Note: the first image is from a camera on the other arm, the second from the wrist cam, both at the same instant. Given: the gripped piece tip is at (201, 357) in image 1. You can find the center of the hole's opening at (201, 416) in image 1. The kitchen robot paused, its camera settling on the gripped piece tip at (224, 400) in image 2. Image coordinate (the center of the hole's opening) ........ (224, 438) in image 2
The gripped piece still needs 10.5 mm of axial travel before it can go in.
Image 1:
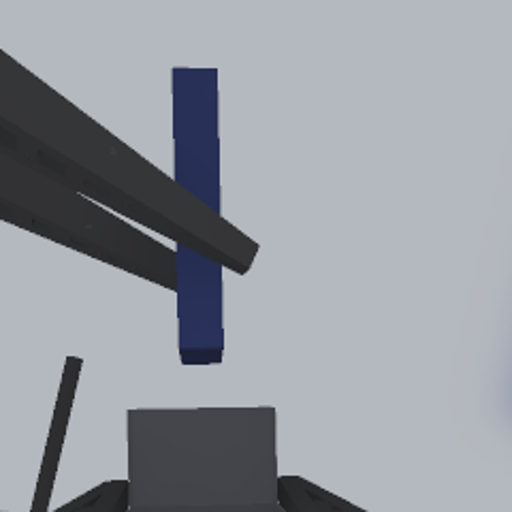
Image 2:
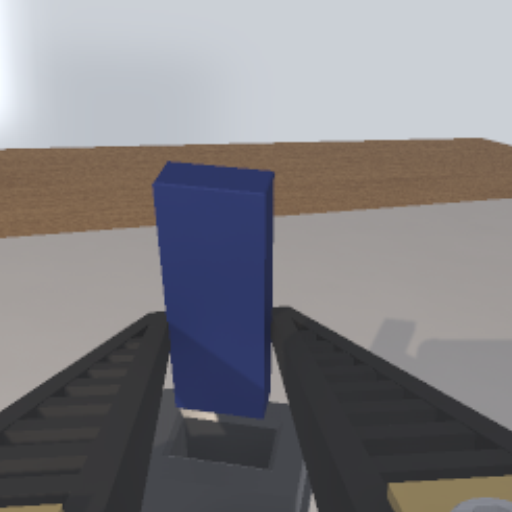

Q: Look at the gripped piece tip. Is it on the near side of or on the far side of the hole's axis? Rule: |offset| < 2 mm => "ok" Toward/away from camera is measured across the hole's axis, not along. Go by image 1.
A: ok
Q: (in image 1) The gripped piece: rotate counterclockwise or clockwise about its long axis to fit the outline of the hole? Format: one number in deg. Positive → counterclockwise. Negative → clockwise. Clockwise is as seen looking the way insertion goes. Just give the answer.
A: 0
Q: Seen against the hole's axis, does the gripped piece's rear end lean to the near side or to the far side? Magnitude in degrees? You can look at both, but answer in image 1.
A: 0 degrees
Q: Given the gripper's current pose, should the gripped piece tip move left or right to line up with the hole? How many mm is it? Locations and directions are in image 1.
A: 0 mm
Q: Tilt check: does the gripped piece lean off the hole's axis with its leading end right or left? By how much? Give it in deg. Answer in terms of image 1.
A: 0 degrees
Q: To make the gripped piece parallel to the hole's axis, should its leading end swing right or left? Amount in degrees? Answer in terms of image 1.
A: 0 degrees
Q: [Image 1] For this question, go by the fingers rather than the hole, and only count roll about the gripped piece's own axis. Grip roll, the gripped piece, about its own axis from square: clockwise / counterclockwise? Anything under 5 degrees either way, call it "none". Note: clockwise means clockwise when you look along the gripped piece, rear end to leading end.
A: Clockwise
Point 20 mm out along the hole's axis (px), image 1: (198, 303)
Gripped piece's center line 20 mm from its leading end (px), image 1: (198, 243)
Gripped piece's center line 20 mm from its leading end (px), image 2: (220, 316)
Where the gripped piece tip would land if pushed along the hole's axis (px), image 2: (225, 437)
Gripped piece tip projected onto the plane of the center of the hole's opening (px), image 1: (202, 416)
